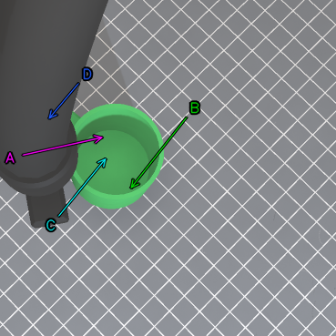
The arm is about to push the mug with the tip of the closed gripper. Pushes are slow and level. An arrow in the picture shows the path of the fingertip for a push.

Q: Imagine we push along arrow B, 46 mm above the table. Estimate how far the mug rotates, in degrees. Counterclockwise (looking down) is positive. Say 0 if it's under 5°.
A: -46
